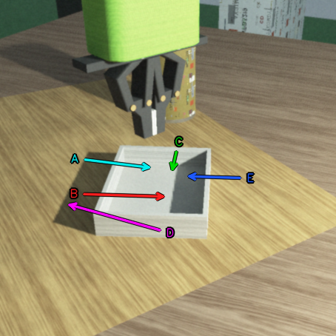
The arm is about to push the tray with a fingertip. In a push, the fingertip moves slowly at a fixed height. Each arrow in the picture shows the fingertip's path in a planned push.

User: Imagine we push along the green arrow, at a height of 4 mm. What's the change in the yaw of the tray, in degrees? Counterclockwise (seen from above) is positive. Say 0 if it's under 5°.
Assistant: 0
